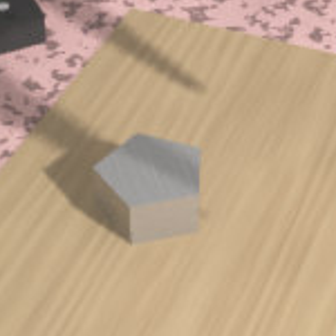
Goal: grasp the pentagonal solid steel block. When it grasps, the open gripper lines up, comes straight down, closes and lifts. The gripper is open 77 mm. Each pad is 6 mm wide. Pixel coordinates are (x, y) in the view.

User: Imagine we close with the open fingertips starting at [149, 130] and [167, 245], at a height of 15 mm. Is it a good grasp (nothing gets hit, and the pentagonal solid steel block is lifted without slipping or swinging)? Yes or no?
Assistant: Yes
